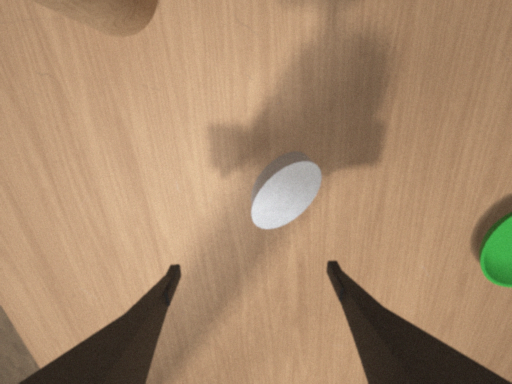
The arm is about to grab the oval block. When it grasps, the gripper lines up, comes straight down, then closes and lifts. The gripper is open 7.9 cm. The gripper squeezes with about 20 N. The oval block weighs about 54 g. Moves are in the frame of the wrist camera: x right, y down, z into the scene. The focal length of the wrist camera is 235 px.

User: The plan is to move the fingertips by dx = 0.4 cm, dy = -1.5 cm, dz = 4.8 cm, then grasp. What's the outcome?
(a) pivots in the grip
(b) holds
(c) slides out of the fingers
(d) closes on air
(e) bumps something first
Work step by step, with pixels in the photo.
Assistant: Open fingertips: (207, 228) and (313, 225)
Their height above the table: 3.6 cm
Way in: clear.
Between the pads: nothing. They close 0.3 cm short of it.
Answer: d

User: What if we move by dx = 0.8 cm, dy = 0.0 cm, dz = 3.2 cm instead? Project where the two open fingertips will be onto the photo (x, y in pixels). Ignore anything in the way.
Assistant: (207, 254) and (323, 251)

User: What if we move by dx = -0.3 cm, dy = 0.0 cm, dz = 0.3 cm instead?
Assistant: (177, 267) and (319, 264)
